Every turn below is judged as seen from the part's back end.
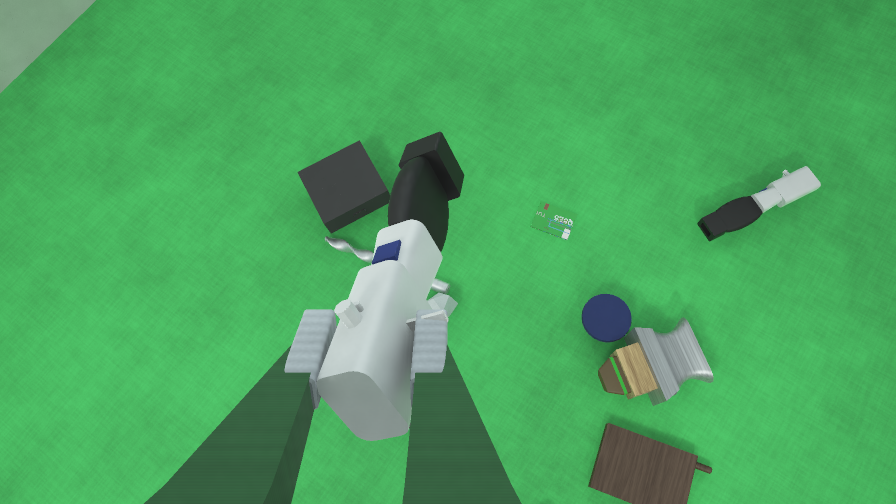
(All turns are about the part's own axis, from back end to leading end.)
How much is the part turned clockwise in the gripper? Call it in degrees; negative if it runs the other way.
-26
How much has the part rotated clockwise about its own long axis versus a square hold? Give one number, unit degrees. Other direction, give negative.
-26
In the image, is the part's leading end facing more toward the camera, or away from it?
Away
